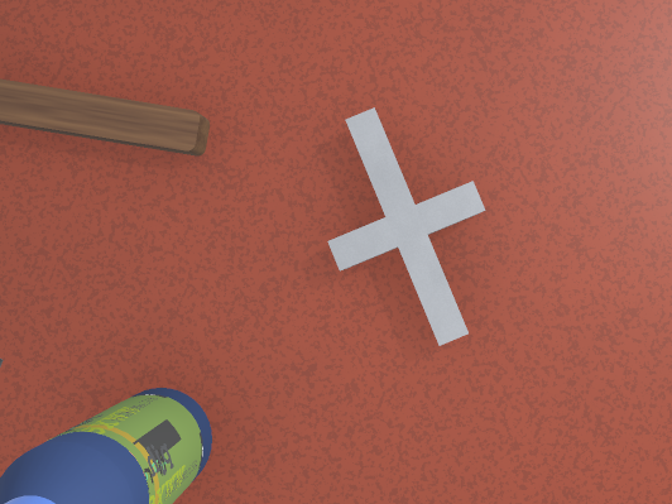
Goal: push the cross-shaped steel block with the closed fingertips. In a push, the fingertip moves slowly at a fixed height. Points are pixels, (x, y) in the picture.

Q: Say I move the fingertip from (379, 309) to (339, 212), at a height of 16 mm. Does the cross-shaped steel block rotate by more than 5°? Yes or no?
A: Yes
